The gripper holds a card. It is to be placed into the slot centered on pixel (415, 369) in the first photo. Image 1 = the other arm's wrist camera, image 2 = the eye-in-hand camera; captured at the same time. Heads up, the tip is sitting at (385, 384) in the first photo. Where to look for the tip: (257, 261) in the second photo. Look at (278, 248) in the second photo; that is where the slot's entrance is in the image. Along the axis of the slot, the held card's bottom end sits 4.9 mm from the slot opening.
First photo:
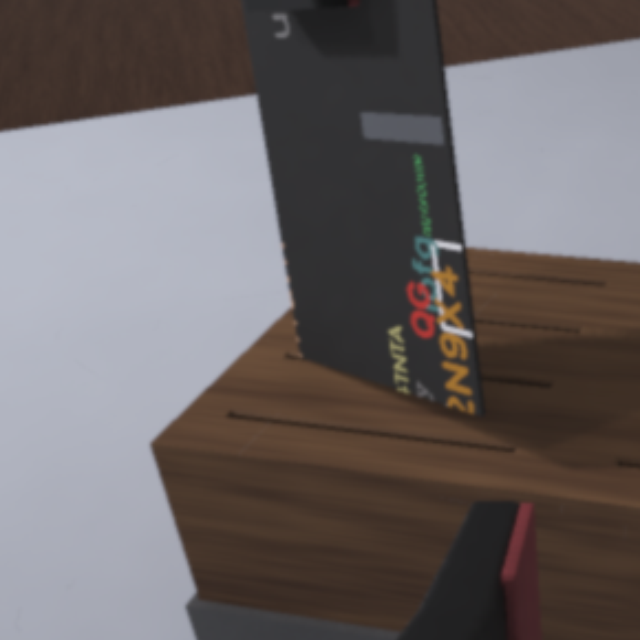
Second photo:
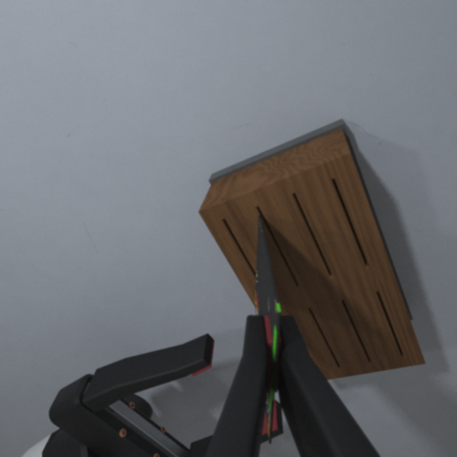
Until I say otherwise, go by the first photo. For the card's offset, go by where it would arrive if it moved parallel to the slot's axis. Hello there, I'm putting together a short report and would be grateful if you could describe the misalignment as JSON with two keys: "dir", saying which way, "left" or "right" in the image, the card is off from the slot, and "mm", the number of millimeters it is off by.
{"dir": "left", "mm": 5.9}

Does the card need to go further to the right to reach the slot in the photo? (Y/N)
Y

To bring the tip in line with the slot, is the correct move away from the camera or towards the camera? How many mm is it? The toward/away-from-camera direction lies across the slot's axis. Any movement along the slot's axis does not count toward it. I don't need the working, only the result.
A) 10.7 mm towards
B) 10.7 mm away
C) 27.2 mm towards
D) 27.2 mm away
B

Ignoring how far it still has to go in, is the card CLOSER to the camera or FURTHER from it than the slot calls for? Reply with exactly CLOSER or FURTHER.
CLOSER

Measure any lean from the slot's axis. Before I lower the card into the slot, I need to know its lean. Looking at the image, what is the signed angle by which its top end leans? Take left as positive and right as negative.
-2°

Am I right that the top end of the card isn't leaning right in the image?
No

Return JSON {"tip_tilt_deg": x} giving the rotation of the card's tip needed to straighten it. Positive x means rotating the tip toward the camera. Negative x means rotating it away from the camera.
{"tip_tilt_deg": -13}

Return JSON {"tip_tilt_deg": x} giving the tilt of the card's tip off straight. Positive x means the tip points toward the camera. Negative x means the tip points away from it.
{"tip_tilt_deg": 13}

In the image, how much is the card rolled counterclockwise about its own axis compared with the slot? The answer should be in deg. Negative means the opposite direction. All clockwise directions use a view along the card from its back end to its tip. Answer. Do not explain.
-27

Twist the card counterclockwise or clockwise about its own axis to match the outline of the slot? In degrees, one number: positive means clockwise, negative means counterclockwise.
-27

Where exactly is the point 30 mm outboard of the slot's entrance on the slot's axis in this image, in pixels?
(393, 230)

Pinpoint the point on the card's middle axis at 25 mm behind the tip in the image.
(365, 251)

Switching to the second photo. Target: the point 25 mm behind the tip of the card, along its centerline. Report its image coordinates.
(260, 285)

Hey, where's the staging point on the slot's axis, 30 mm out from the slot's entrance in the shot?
(275, 285)

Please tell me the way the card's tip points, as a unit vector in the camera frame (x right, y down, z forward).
[0.01, -0.37, 0.93]

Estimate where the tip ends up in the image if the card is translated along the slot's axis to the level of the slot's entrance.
(258, 255)

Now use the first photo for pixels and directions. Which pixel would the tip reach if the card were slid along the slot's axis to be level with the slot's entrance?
(389, 406)
